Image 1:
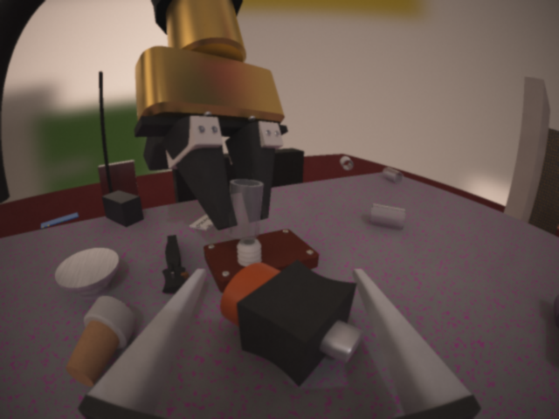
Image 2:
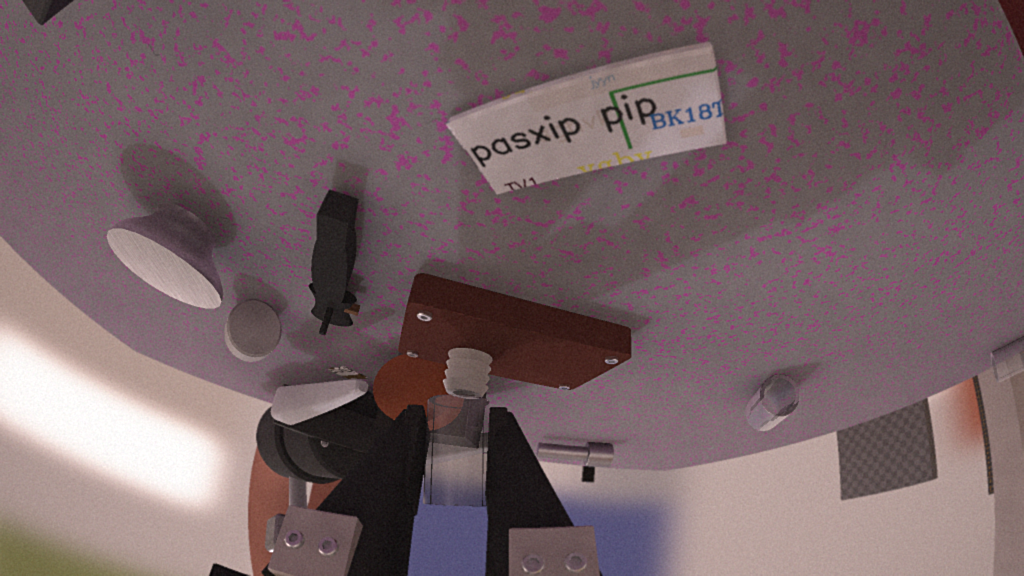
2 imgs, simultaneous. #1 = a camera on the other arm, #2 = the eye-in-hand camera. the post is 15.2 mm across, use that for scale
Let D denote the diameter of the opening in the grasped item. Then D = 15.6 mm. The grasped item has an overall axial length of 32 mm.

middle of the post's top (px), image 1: (248, 241)
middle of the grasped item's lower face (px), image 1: (243, 233)
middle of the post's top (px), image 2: (464, 394)
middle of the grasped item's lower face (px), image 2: (459, 401)
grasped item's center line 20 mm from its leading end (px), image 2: (457, 465)
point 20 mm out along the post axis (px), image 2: (454, 453)
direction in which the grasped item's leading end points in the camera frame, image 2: [-0.01, -0.87, 0.50]
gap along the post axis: 4.0 mm
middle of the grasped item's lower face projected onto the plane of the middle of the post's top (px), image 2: (461, 389)
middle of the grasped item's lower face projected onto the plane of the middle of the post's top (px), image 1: (243, 239)
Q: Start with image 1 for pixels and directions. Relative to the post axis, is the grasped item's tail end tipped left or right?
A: right
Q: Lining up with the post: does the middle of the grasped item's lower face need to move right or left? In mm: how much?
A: right, 3.5 mm
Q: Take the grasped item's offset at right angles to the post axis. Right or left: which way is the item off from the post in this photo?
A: It's off to the left.
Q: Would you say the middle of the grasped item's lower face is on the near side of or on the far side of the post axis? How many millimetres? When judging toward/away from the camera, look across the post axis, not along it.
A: far side, 3.8 mm
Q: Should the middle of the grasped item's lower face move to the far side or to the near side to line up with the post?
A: near side
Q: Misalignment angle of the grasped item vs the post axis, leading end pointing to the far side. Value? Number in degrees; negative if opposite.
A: -4
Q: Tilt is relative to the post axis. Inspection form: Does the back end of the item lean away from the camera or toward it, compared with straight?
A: The back end leans 4° away from the camera.
